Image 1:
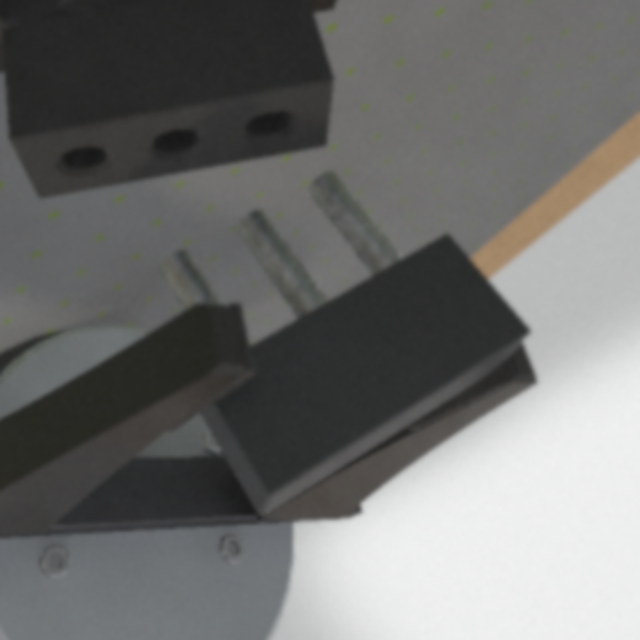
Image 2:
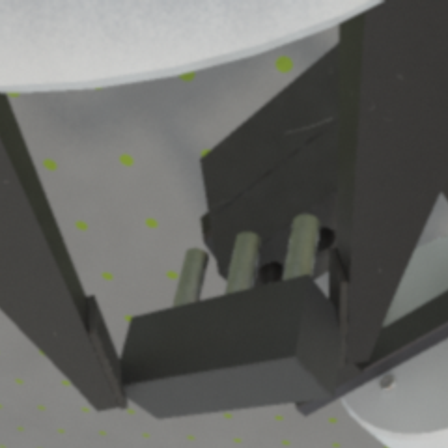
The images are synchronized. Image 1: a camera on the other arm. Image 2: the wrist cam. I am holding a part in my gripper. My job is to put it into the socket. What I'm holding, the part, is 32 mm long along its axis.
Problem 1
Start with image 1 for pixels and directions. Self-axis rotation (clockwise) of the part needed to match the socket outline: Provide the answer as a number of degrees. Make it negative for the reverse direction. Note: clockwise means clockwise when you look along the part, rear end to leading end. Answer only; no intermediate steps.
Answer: -6
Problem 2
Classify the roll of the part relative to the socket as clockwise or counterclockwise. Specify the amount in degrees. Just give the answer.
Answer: clockwise, 6°
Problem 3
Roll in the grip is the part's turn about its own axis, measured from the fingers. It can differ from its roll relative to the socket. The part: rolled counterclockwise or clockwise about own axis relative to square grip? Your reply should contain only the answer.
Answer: counterclockwise
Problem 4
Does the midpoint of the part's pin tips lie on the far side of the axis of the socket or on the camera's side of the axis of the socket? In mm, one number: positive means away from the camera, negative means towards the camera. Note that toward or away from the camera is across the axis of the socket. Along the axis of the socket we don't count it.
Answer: 14.6
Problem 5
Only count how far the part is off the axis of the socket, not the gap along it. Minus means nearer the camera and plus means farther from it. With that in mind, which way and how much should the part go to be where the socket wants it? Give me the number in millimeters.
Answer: -14.6 mm
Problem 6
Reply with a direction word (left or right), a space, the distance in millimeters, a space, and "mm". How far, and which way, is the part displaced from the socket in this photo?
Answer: right 7.4 mm
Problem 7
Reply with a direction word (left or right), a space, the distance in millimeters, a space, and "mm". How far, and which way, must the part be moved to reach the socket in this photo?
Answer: left 7.4 mm
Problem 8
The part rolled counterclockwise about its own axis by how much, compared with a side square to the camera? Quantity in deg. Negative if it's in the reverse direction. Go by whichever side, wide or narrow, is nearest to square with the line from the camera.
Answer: -19
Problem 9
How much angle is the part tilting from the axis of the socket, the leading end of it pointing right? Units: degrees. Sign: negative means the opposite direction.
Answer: -21
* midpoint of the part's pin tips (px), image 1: (249,220)
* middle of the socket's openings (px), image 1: (176,145)
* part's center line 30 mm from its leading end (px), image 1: (386,412)
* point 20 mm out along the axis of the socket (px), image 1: (204,292)
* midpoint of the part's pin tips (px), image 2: (249,240)
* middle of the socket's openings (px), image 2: (320,241)
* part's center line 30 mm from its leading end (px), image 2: (219,384)
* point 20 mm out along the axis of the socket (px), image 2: (342,313)
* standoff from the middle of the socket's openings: 5.4 mm
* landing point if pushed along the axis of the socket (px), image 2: (245,222)
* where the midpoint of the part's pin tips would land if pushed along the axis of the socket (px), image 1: (241,186)
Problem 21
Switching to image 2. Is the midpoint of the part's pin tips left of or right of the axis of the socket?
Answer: left
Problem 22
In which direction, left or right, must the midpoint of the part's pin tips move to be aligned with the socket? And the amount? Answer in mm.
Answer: right, 13.0 mm
